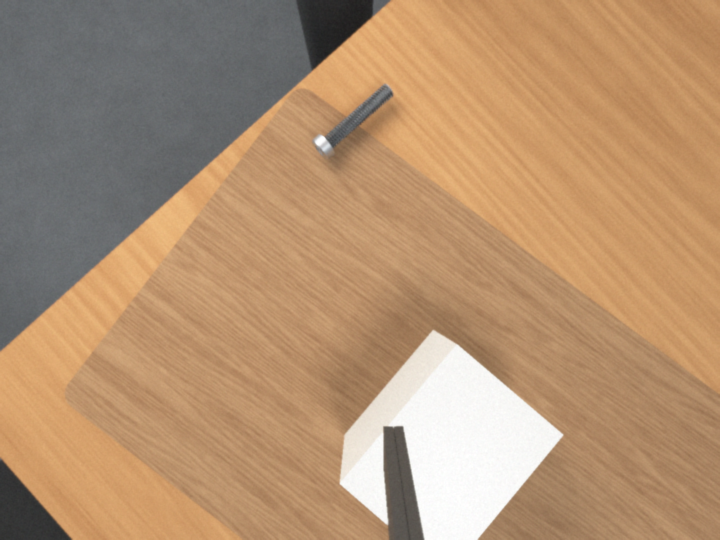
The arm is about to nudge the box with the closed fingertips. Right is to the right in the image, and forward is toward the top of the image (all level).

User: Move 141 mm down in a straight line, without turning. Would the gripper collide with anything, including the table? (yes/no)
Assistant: no
